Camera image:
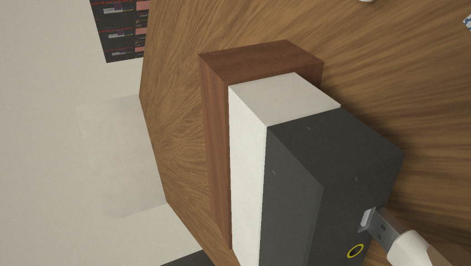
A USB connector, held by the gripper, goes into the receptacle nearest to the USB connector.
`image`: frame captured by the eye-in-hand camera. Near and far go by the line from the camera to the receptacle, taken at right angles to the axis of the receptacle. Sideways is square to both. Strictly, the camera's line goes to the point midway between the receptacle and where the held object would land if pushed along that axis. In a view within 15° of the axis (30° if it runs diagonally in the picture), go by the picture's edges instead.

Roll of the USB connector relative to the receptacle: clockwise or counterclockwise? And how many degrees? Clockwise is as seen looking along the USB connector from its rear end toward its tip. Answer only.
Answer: 0 degrees

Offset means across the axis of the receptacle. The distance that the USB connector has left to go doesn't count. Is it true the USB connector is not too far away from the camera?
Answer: No

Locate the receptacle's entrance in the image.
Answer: (366, 220)

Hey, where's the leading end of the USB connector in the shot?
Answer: (374, 218)

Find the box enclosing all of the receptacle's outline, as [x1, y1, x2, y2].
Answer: [357, 206, 376, 233]

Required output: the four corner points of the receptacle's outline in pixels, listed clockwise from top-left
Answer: (364, 211), (376, 206), (367, 228), (357, 233)

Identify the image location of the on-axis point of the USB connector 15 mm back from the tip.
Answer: (406, 251)

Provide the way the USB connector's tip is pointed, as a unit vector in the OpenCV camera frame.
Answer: [-0.39, -0.55, 0.74]

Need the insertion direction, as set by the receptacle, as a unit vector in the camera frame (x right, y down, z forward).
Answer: [-0.40, -0.53, 0.75]

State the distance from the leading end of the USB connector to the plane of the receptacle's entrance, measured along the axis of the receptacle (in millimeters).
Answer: 0.3 mm

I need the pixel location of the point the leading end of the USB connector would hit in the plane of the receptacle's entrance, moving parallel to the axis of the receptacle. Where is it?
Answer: (374, 217)
